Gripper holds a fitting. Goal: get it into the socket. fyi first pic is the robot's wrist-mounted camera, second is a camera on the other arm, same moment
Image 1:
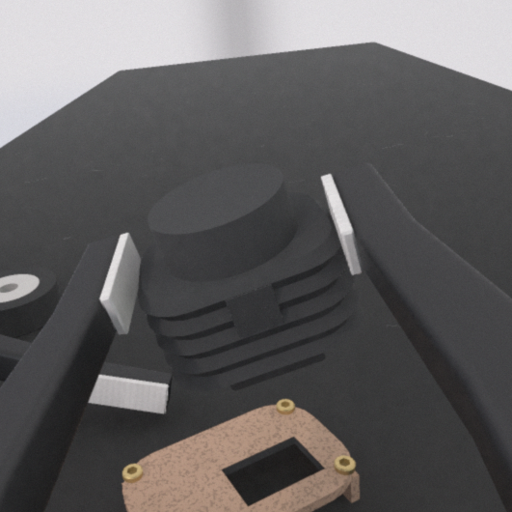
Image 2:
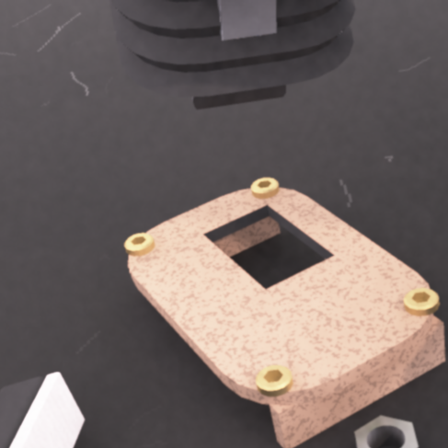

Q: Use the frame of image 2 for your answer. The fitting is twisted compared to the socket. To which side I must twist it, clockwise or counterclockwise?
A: Counterclockwise
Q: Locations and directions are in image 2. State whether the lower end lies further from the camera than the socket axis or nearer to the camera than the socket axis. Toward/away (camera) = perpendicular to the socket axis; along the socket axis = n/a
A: further
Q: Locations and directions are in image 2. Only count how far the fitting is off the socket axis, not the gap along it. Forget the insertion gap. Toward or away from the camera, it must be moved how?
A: Toward the camera
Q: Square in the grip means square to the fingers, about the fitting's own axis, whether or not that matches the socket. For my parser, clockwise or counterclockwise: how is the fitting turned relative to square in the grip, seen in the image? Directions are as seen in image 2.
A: counterclockwise
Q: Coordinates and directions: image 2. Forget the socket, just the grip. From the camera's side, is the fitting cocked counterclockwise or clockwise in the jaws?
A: counterclockwise
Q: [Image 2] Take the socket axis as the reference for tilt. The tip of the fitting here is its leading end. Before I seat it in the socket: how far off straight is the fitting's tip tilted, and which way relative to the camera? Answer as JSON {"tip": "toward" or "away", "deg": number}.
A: {"tip": "away", "deg": 13}
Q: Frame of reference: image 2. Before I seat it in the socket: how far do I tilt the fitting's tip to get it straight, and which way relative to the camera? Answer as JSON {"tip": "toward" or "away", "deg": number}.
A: {"tip": "toward", "deg": 13}
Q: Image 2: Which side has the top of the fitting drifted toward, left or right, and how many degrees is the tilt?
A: Right, 6°
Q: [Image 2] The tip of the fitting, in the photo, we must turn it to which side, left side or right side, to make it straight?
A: right
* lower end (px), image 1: [273, 357]
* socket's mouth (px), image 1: [272, 469]
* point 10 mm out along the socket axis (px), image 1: [270, 442]
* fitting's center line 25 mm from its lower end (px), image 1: [246, 284]
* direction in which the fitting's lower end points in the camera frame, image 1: [0.32, 0.84, 0.44]
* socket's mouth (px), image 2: [266, 244]
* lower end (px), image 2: [227, 62]
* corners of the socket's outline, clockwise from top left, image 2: [202, 234], [267, 204], [335, 255], [265, 289]
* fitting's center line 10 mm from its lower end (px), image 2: [223, 11]
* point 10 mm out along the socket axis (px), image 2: [258, 202]
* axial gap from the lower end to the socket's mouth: 37.9 mm
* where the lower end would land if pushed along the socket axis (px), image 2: [261, 237]
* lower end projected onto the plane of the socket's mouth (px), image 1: [282, 466]
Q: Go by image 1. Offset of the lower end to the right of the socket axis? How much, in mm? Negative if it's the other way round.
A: 2.9
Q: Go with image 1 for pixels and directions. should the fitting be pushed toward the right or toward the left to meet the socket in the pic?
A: toward the left
